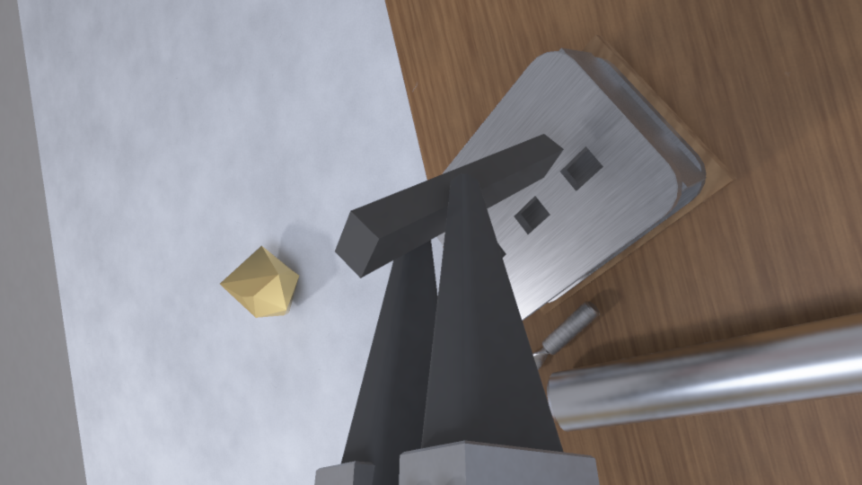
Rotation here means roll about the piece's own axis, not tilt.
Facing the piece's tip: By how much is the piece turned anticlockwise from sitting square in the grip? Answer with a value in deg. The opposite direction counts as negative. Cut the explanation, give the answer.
-20
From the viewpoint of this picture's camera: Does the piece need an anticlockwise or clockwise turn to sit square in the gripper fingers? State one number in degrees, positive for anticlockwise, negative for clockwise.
-20
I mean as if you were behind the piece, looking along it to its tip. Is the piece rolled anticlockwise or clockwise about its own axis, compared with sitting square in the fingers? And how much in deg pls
Anticlockwise, 20 degrees
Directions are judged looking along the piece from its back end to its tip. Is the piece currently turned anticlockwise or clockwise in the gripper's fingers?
Anticlockwise
